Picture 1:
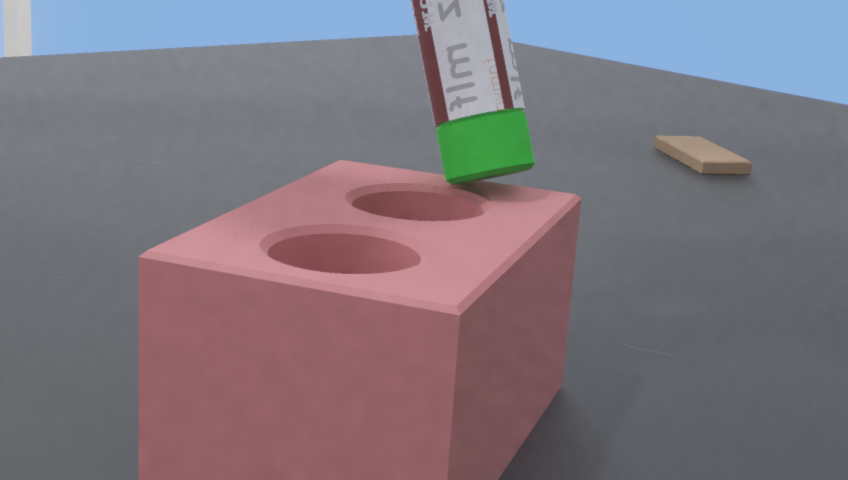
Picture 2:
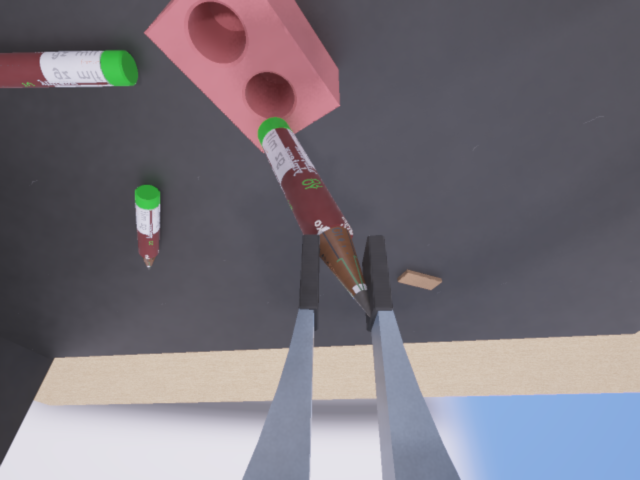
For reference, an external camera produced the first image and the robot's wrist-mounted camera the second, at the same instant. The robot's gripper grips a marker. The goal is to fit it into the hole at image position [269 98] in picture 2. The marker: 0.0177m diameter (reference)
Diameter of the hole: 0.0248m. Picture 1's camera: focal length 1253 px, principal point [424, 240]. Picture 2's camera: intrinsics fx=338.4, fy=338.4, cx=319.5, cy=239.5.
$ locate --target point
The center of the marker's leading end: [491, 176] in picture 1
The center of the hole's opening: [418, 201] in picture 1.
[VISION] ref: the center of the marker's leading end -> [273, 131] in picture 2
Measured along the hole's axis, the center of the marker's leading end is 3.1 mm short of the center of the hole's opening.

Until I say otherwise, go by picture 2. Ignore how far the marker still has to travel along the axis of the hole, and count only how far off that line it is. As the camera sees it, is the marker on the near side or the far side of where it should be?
the far side

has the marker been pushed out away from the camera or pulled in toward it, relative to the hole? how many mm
pushed out away from the camera, 17 mm

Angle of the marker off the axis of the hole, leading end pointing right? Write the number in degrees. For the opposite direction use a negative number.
-20

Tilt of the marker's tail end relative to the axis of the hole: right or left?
Right

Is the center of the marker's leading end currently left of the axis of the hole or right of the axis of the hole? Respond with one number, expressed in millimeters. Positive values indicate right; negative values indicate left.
5

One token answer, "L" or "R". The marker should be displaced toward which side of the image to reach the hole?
L

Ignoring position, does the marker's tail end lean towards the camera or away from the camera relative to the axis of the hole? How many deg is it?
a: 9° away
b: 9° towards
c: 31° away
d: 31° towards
b

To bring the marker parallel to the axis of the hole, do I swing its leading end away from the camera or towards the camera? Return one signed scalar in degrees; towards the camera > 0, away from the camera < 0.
9
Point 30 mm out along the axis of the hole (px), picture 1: [428, 39]
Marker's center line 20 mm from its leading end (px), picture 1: [471, 75]
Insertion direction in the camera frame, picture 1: [-0.06, 0.96, 0.28]
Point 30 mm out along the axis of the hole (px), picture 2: [262, 133]
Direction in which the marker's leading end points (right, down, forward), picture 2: [-0.36, -0.70, 0.61]
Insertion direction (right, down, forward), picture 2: [0.01, -0.78, 0.62]
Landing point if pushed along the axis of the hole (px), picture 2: [273, 128]
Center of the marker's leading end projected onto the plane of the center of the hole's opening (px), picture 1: [490, 192]

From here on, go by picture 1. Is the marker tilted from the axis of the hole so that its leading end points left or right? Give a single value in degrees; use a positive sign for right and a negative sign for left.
15

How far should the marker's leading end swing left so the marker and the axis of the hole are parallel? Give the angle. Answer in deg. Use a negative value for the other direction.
15
